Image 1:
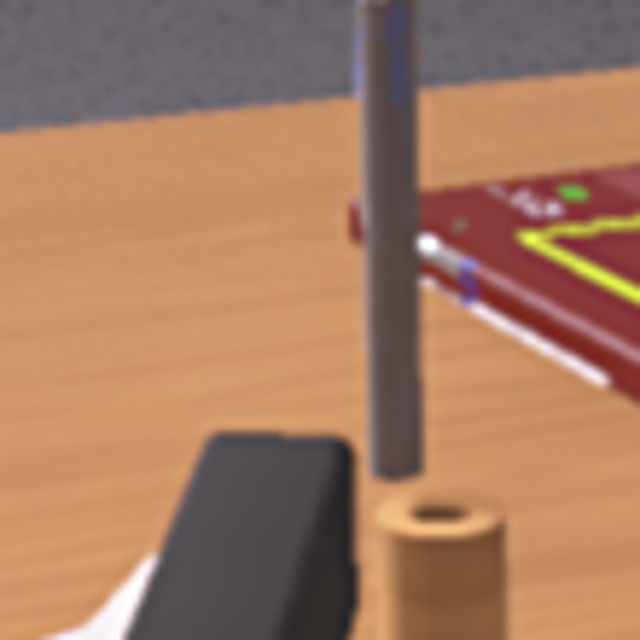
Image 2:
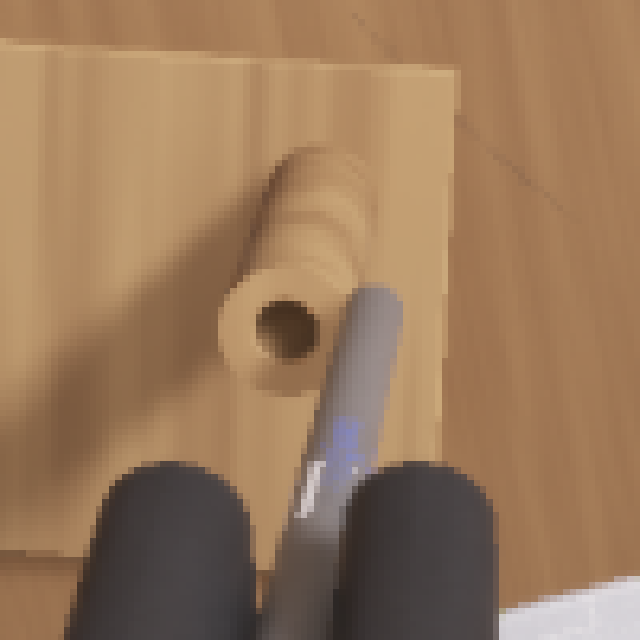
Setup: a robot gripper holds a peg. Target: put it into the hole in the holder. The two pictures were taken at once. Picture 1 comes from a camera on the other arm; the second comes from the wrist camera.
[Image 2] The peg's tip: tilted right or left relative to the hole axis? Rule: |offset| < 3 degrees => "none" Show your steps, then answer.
Tip at (374, 312)
50 mm back along its center line: (311, 572)
If it were straight, that would be at (333, 571)
The difference has a component of 21.3 px left
At about 18.25 px/mm, that's 21.3 / 18.25 = 1.2 mm
Its rear end leans asin(1.2 / 50) = 1° that way, so its tip points right
Answer: none

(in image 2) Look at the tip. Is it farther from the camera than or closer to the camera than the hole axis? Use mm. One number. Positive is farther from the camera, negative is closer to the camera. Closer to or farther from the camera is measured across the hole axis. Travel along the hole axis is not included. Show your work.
Image 2: tip at (374, 312), hole at (285, 332)
Image 1: tip at (396, 472), hole at (440, 512)
Let g be the gap along the axis, d the offset away from image 2's camera, and s the offset to the right in image 2
s ≈ 6.1 mm
In image 2 it looks -3.1 mm out along the axis: 0.31 g + 0.95 d - 0.05 s = -3.1
In image 1 it looks 3.3 mm out along the axis: 0.94 g + 0.34 s = 3.3
Solving: g = 1.3 mm, d = -3.4 mm
Answer: -3.4

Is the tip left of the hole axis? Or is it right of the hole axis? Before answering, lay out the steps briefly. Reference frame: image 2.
Tip at (374, 312), hole at (285, 332)
Gap along the axis ≈ 1.3 mm
Pushed straight in, it lands at (374, 307)
Its miss has a component of 81.9 px right
Scale that way ≈ 13.45 px/mm
Offset = 81.9 / 13.45 = 6.1 mm
Answer: right
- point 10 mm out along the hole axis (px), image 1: (438, 389)
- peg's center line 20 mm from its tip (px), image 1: (391, 226)
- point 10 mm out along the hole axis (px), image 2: (274, 373)
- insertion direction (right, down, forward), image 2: [-0.01, -0.07, 1.00]
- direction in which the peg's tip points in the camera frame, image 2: [0.02, -0.07, 1.00]
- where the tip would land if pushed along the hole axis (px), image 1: (396, 487)

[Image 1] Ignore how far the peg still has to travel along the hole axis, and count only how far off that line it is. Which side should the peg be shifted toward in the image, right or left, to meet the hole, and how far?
Right, 3.4 mm
